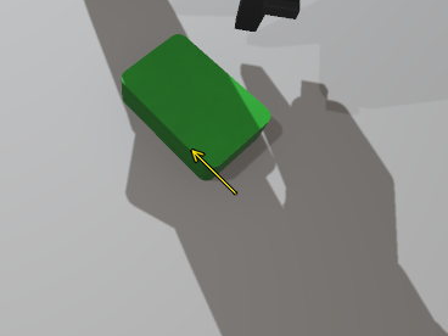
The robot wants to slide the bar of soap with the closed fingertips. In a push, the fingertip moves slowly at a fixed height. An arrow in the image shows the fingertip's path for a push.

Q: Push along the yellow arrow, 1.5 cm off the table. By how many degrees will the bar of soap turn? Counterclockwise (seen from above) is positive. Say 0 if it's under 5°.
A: -16
